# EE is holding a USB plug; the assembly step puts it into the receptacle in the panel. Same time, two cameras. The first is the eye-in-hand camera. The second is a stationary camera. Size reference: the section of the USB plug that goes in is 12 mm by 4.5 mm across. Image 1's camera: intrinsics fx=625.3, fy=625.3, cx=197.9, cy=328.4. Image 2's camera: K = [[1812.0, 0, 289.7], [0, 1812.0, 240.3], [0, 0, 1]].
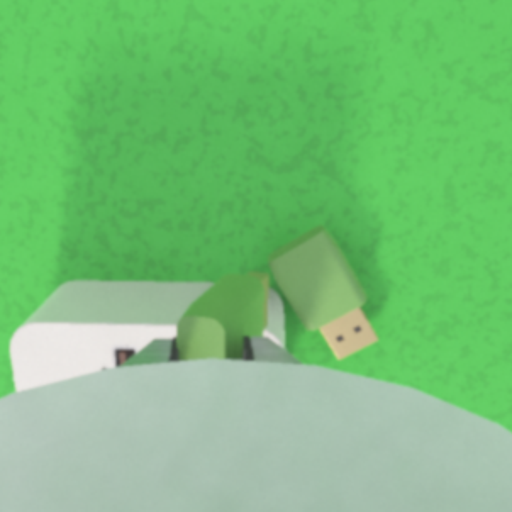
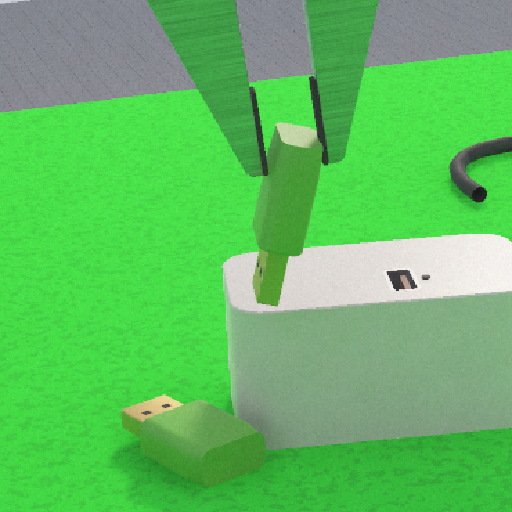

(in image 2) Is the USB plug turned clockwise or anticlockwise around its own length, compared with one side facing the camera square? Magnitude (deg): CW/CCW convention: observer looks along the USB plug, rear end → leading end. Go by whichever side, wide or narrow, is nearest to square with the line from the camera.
Anticlockwise, 9 degrees
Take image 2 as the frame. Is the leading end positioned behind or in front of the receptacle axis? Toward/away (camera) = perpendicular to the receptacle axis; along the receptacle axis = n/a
In front
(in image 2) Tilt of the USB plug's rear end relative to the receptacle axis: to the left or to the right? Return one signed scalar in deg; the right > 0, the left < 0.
15
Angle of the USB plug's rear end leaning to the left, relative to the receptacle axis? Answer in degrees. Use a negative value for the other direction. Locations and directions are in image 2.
-15
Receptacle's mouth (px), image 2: [401, 279]
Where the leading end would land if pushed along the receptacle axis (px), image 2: [266, 329]
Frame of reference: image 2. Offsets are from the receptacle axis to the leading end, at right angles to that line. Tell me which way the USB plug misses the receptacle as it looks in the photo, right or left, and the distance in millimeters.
Left, 29 millimeters
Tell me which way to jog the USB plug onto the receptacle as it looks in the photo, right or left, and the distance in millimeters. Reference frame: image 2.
Right, 29 millimeters
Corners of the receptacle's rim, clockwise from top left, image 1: [114, 347], [135, 348], [138, 394], [117, 394]
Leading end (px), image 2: [264, 294]
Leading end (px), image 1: [258, 299]
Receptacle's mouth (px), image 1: [126, 371]
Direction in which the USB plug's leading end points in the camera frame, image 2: [-0.20, 0.93, 0.30]
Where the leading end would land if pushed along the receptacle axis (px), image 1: [259, 287]
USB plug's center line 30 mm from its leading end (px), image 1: [210, 353]
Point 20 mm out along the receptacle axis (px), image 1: [106, 413]
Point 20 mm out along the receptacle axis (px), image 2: [398, 193]
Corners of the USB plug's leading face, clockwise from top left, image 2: [251, 283], [272, 286], [278, 307], [256, 303]
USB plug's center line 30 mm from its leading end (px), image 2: [294, 157]
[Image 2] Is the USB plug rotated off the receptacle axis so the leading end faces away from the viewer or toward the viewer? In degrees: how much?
Toward, 1 degree
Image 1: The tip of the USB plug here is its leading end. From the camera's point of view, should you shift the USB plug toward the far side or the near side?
The far side
